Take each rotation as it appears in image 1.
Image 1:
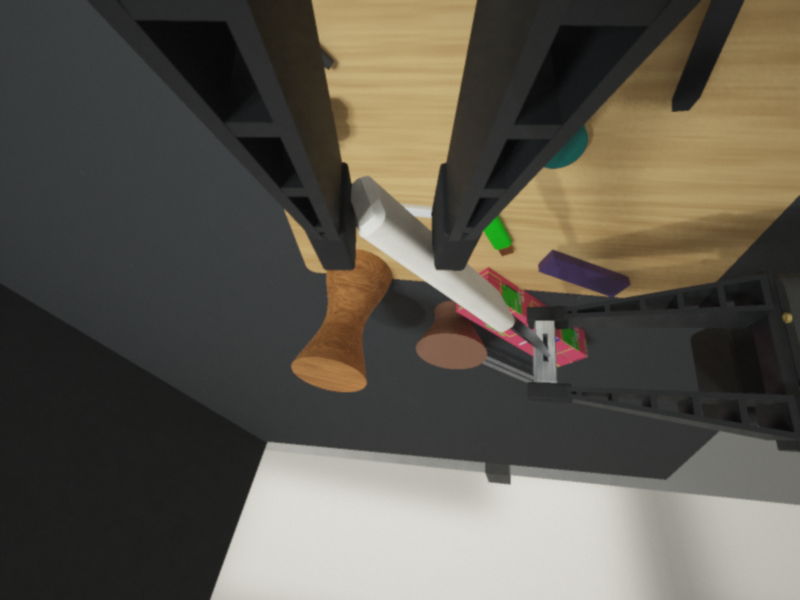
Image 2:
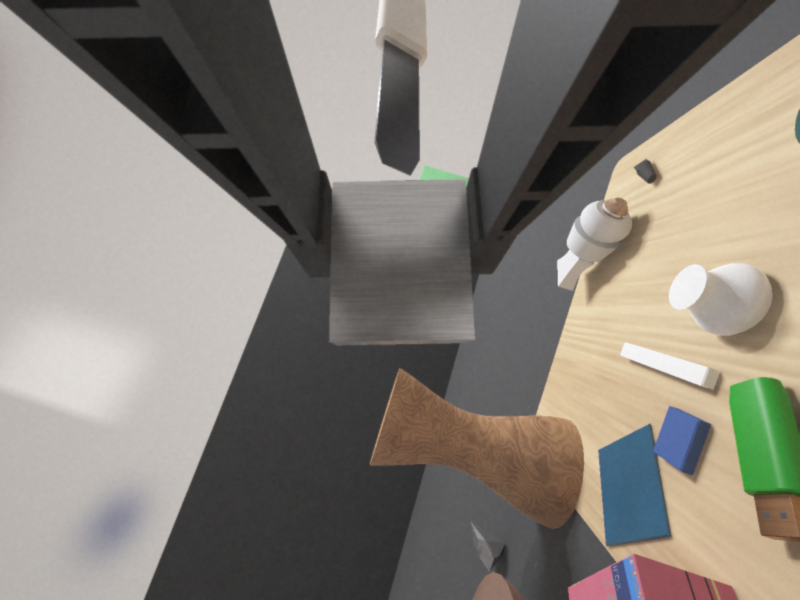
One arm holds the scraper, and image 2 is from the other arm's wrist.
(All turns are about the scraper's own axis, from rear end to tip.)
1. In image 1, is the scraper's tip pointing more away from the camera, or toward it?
away

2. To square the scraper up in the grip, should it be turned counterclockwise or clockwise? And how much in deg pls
clockwise, 19.9°
